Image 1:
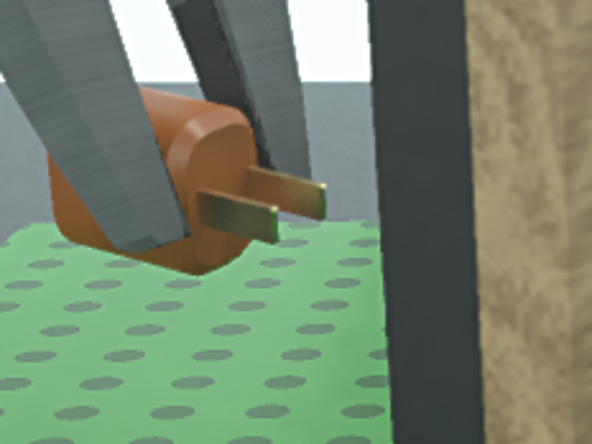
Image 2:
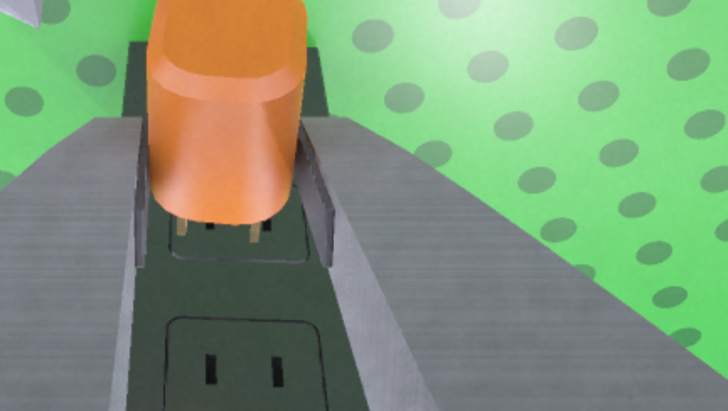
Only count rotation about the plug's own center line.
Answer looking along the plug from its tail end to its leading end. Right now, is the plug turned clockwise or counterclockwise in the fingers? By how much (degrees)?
7° clockwise
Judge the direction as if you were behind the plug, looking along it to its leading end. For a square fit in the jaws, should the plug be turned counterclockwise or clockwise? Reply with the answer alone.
counterclockwise
